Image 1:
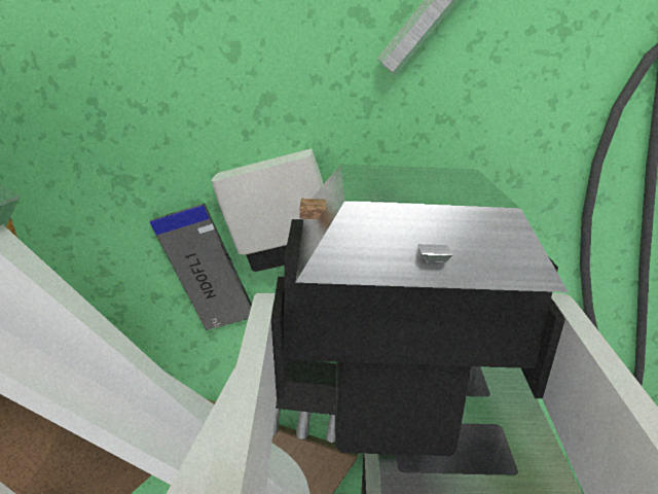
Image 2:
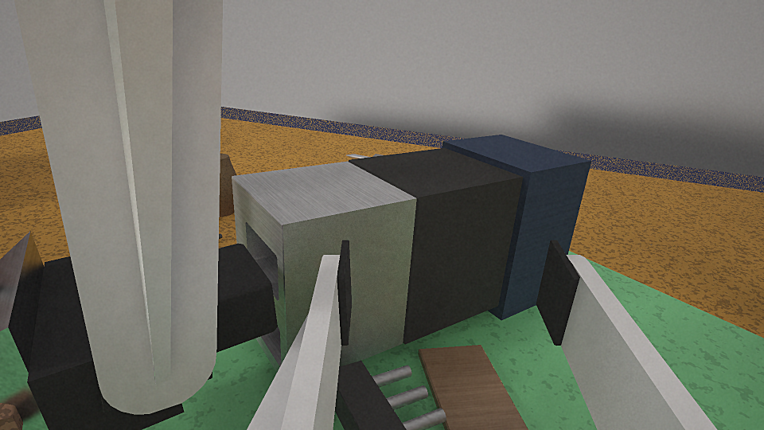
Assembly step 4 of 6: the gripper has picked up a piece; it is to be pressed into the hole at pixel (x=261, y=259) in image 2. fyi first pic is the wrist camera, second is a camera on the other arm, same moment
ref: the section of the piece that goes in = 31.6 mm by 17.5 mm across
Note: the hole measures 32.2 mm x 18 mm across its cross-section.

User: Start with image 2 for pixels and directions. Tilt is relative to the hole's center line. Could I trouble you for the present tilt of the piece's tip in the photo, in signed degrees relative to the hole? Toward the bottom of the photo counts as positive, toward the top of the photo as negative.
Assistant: -2.5°
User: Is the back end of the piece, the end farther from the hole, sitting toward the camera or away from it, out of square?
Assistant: Away from it
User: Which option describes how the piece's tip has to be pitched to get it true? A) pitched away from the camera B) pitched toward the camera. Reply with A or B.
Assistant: A
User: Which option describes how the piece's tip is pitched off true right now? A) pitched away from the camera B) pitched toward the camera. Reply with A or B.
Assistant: B
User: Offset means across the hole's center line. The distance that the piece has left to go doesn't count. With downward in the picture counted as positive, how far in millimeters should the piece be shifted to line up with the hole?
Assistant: -7.8 mm
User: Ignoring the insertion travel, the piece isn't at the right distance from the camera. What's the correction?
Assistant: Move it farther from the camera.
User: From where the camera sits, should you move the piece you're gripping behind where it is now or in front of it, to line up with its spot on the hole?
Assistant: Behind
